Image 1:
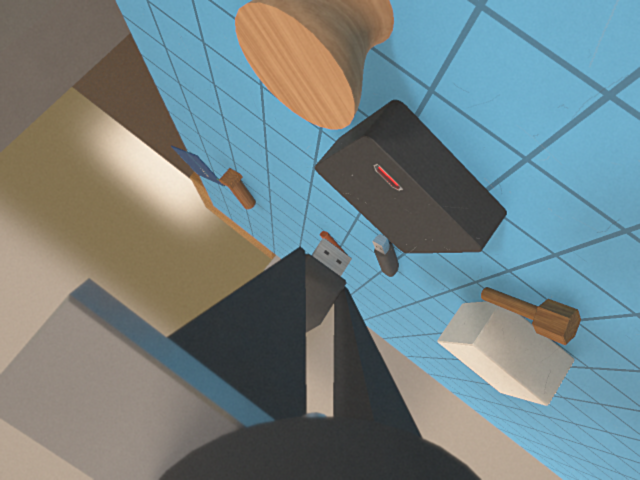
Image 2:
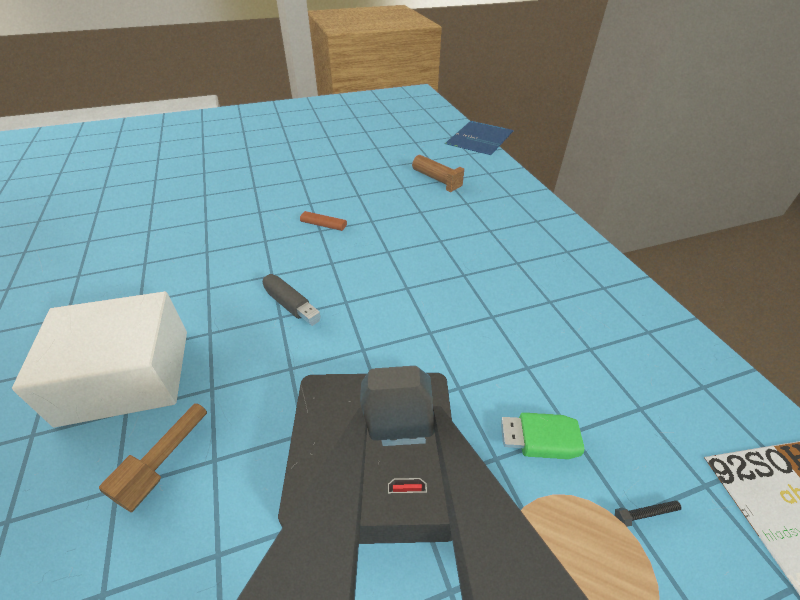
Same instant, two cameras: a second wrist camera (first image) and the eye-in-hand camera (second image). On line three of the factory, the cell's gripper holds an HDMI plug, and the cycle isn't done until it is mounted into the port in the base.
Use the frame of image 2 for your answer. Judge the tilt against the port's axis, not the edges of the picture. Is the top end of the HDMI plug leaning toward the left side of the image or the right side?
Left side

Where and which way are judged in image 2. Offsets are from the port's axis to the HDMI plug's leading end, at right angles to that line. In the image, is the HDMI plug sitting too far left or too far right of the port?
Left

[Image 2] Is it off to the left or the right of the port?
left

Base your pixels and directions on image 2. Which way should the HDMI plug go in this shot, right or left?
It should go right.
